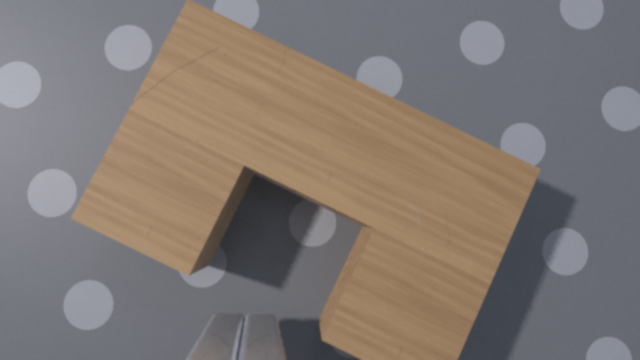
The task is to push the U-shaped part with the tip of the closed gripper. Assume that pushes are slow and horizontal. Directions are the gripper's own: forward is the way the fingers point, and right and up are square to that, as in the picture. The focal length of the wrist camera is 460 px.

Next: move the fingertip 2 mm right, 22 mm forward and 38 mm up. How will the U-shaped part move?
It slides, and turns clockwise by about 20° (seen from above).

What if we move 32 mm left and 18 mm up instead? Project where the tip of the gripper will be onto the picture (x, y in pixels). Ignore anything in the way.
(51, 243)

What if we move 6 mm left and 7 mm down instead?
(214, 354)

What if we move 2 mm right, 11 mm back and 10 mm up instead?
(246, 329)
